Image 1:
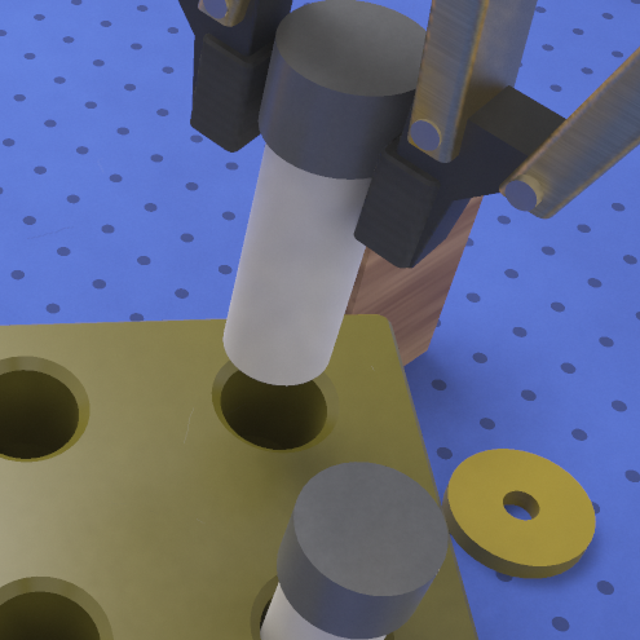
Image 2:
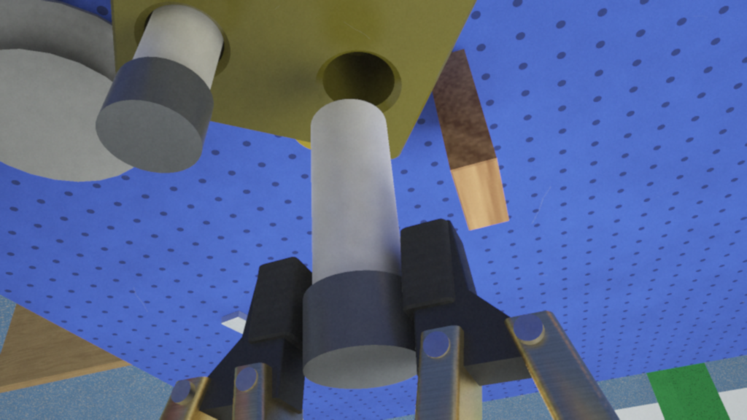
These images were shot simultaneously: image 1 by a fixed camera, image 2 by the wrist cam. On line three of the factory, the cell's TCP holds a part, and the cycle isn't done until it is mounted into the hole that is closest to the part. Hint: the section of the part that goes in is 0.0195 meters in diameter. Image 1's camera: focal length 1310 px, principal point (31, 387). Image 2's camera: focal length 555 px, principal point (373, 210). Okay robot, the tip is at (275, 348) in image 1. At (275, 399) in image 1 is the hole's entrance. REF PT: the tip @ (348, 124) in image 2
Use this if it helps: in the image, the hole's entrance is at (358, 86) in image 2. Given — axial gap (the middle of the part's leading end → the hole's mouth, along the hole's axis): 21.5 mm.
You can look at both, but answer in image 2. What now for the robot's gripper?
Tilt the part's rear end 4 degrees left and 2 degrees closer to the camera, pivoting on its tip. Move the part 2 mm right and 5 mm farther from the camera. Then guide it straight in.
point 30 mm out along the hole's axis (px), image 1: (305, 302)
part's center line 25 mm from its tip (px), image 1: (302, 248)
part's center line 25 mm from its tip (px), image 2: (353, 201)
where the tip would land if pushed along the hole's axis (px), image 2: (350, 71)
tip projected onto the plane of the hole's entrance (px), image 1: (256, 415)
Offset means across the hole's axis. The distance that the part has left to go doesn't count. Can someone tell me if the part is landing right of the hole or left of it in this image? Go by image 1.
It's landing left of it.
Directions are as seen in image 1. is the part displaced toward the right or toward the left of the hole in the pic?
toward the left
